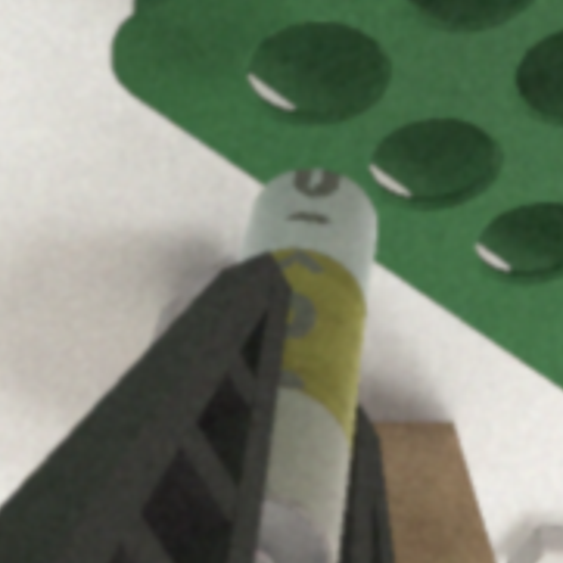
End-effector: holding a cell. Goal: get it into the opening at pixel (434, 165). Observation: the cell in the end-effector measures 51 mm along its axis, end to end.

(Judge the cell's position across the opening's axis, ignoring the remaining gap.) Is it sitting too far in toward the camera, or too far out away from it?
Too far in toward the camera
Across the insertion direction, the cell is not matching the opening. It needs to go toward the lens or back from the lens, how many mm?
Back from the lens, 8.3 mm.
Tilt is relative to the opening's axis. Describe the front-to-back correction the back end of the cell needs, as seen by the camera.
Leaning away from the camera
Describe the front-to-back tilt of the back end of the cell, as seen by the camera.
Leaning toward the camera
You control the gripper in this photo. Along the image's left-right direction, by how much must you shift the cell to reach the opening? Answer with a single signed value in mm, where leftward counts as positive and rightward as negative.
-14.7 mm
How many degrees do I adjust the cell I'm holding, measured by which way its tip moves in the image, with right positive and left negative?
-7°
